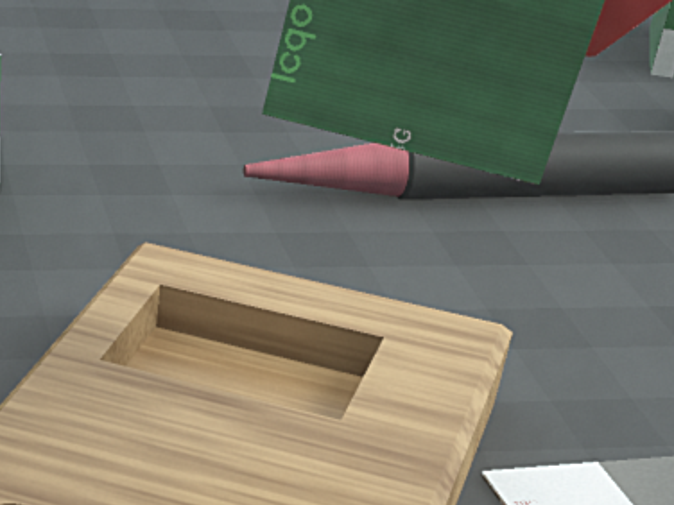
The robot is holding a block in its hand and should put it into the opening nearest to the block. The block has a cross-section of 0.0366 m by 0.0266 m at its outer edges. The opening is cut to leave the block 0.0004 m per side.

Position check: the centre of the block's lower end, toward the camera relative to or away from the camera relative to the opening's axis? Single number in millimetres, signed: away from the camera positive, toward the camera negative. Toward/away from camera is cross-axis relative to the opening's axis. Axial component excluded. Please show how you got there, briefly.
Lower end at (402, 123), opening at (245, 348)
Gap along the axis ≈ 37.9 mm
Pushed straight in, it lands at (355, 371)
Its miss has a component of 7.1 px toward the camera
Scale that way ≈ 3.22 px/mm
Offset = 7.1 / 3.22 = 2.2 mm
So: -2.2
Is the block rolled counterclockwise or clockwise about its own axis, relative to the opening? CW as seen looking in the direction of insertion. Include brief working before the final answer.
Across its lower end, its midline runs from (271, 89) to (534, 157)
Matched to the opening, that would run from (275, 85) to (533, 162)
So it's rolled about 10° counterclockwise
So: counterclockwise
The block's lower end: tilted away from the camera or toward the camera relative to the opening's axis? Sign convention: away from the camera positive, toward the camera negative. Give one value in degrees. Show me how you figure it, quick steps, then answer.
Lower end at (402, 123)
10 mm back along its center line: (425, 47)
If it were straight, that would be at (416, 47)
The difference has a component of 2.8 px away from the camera
At about 2.54 px/mm, that's 2.8 / 2.54 = 1.1 mm
Its top leans asin(1.1 / 10) = 6° that way, so its lower end points toward the camera
So: -6
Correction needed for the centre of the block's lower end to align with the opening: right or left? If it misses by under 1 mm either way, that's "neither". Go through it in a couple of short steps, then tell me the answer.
Lower end at (402, 123), opening at (245, 348)
Gap along the axis ≈ 37.9 mm
Pushed straight in, it lands at (355, 371)
Its miss has a component of 112.6 px right
Scale that way ≈ 6.61 px/mm
Offset = 112.6 / 6.61 = 17.0 mm
So: left
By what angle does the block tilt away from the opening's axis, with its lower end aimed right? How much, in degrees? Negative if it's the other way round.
-6
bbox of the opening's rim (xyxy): [99, 284, 384, 420]
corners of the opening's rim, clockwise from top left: (160, 284), (384, 337), (340, 420), (99, 359)
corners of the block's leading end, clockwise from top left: (279, 67), (530, 131), (539, 185), (261, 114)
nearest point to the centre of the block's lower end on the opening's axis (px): (278, 101)
